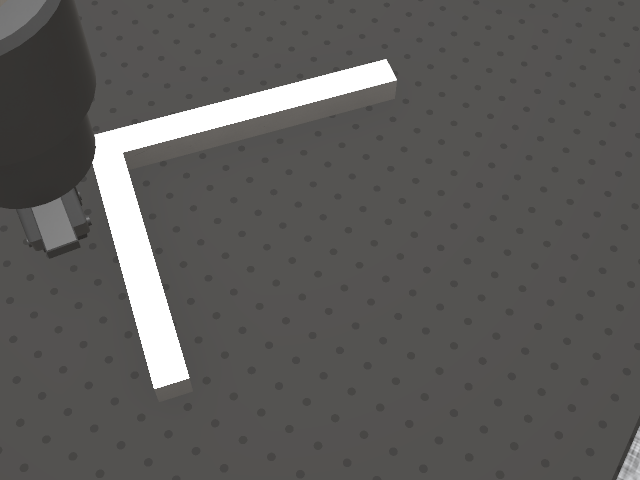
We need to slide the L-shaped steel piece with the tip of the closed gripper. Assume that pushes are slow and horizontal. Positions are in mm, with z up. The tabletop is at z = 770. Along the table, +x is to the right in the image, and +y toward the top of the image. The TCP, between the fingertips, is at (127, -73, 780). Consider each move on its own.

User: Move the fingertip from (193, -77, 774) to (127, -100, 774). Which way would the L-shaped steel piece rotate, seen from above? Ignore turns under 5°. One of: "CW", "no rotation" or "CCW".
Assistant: CW

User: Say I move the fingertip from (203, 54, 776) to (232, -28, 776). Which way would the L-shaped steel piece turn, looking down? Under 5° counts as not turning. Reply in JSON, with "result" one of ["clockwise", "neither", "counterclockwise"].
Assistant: {"result": "clockwise"}

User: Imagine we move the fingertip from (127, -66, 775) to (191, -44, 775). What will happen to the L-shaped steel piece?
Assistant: It slides along with almost no turn.

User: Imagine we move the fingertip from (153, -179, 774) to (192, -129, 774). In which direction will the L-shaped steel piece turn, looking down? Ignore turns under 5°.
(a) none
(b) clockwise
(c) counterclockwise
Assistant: c

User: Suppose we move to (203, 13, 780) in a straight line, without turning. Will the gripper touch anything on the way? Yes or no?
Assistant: Yes

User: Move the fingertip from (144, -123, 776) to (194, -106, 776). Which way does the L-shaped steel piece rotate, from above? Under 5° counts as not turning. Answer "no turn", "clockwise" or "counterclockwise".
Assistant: counterclockwise

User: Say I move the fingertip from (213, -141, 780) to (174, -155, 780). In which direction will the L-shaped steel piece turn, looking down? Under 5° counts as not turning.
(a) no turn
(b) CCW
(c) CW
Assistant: c

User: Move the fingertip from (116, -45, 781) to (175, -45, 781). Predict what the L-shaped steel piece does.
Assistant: It slides along with almost no turn.

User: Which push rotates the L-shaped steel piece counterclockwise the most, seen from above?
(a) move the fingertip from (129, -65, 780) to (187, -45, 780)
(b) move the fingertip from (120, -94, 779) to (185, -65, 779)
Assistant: (b)

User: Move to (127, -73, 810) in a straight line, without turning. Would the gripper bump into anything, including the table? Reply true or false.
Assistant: false
